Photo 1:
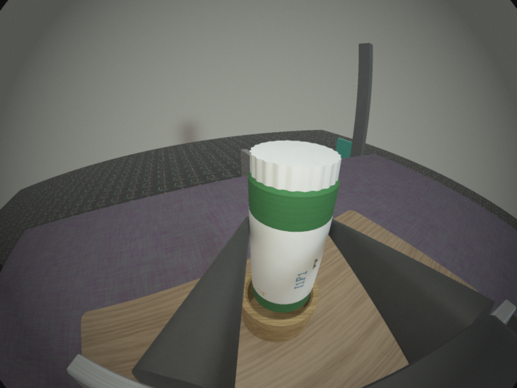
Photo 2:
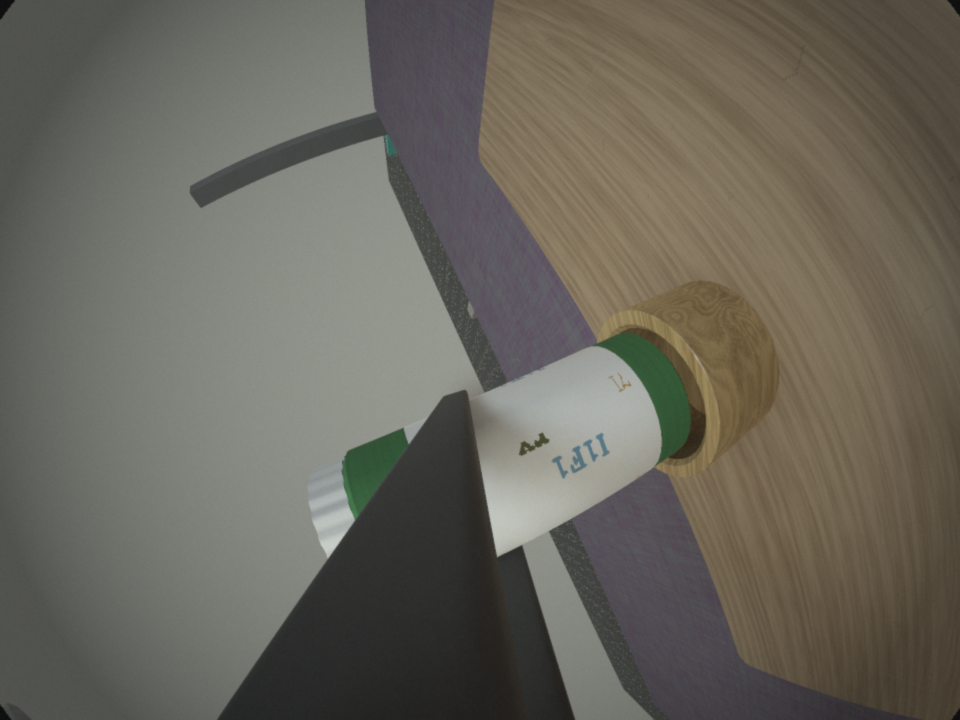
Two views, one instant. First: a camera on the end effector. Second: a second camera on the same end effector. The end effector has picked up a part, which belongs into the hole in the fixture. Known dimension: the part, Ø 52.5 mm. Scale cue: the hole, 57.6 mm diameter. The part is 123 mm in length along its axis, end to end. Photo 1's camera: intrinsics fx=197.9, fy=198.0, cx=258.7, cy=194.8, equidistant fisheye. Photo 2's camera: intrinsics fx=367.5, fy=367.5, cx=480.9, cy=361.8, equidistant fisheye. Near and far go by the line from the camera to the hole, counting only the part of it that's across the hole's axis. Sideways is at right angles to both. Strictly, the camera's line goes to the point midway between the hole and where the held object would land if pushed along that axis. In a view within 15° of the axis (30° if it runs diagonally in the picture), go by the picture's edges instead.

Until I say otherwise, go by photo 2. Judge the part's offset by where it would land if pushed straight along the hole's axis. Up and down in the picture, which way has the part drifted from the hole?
Up

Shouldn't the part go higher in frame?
No
